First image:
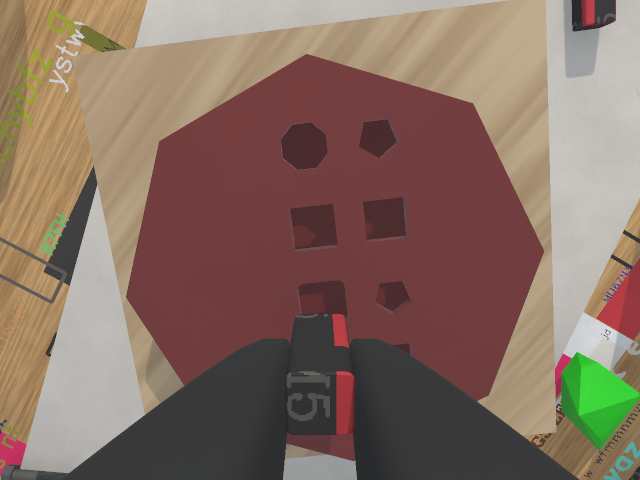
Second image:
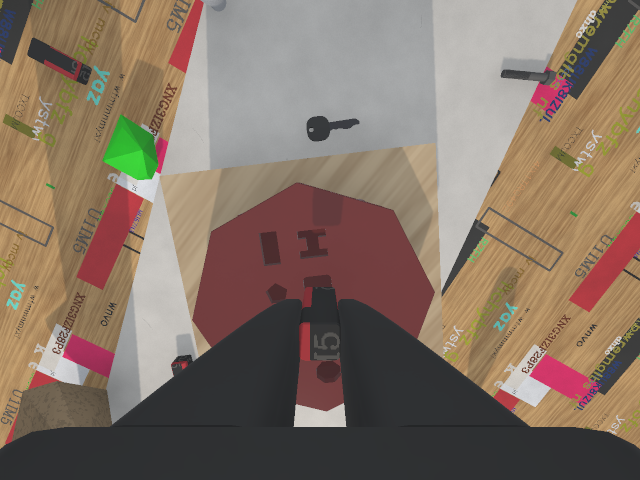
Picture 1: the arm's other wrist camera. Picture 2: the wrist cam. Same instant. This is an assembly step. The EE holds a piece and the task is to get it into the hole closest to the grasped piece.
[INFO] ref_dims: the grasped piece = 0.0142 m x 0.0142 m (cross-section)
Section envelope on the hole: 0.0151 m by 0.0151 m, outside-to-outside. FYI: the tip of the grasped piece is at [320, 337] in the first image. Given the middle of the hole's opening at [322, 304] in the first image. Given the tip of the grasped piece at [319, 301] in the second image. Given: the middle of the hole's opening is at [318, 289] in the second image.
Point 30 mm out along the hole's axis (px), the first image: [322, 342]
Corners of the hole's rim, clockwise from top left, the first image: [296, 284], [343, 279], [348, 324], [302, 329]
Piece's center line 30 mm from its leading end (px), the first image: [320, 392]
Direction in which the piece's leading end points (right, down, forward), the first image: [0.00, -0.19, 0.98]
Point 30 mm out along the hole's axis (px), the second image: [318, 314]
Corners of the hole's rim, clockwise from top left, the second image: [302, 277], [330, 274], [333, 300], [306, 303]
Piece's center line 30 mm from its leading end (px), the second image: [319, 334]
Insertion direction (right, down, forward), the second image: [-0.01, -0.19, 0.98]
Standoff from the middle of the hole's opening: 21 mm
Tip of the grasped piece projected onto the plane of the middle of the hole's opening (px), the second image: [319, 285]
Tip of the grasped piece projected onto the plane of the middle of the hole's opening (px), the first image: [320, 311]
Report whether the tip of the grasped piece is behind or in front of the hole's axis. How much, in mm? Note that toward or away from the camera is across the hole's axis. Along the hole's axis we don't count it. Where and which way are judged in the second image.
In front, 2 mm
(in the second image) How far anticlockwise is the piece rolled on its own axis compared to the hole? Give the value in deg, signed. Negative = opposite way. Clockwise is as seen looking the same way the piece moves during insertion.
-7
